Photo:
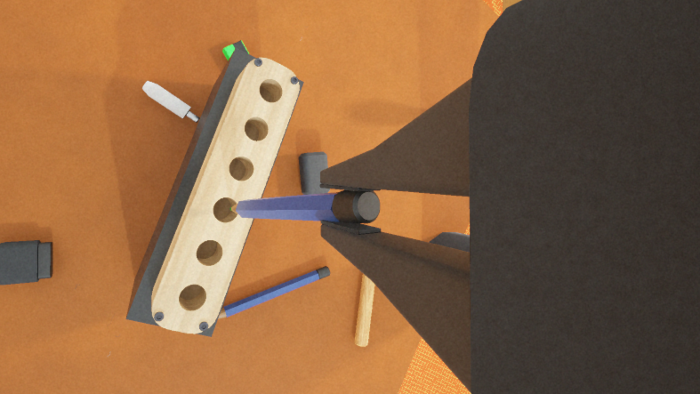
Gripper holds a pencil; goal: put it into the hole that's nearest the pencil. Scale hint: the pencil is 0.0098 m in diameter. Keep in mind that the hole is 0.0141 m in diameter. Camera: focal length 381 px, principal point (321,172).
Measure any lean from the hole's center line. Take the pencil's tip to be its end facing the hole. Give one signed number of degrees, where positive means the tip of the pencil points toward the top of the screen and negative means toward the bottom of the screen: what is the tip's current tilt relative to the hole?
-3
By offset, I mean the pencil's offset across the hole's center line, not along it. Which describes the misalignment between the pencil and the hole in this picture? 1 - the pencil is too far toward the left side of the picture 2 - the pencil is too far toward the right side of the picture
2
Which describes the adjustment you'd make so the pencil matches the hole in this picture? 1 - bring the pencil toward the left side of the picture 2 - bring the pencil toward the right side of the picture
1
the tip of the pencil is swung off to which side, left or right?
left
